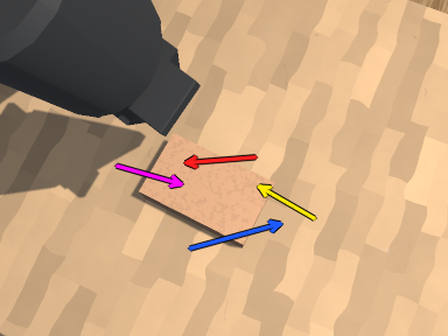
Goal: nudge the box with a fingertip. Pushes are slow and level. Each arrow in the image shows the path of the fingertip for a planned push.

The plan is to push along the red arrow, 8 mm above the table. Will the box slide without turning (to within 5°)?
No
